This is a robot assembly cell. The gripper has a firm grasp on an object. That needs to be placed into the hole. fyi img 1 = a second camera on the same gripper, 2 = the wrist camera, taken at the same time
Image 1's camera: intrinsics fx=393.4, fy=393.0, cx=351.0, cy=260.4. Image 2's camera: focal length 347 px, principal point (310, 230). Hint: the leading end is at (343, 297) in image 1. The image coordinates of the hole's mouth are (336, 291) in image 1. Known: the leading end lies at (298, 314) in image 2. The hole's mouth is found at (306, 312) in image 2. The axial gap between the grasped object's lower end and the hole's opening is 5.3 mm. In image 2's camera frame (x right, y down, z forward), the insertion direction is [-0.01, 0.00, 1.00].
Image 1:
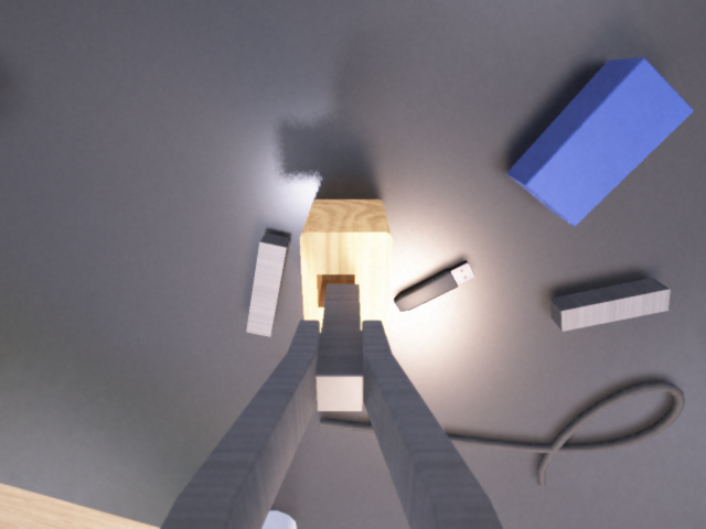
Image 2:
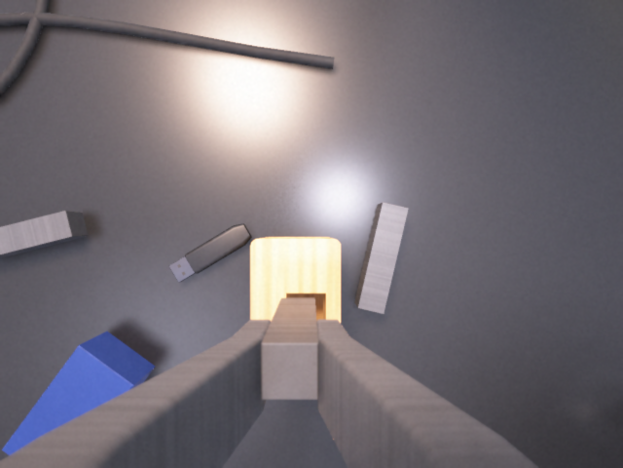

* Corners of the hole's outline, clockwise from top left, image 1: (316, 274), (355, 274), (355, 308), (317, 308)
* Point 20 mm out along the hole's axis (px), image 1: (334, 313)
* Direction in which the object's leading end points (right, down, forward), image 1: [0.00, -0.42, 0.91]
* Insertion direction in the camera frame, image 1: [0.01, -0.42, 0.91]
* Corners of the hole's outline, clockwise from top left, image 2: (286, 292), (326, 292), (326, 332), (286, 332)
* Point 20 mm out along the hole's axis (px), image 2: (305, 324)
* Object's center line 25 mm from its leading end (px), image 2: (295, 330)
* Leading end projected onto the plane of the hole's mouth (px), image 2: (298, 312)
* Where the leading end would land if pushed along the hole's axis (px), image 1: (343, 292)
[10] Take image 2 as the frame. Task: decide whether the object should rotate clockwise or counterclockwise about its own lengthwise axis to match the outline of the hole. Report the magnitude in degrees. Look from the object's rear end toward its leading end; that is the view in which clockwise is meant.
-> 0 degrees
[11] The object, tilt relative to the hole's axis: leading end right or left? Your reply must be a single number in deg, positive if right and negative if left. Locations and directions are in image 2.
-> 0
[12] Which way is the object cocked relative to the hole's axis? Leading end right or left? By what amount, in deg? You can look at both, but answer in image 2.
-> 0 degrees
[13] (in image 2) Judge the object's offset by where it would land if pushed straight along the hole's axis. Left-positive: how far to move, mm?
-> -4 mm
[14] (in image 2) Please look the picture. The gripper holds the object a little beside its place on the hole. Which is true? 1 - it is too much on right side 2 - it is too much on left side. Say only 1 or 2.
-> 2
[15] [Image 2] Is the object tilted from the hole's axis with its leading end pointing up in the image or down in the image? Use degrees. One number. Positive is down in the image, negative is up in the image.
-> 0
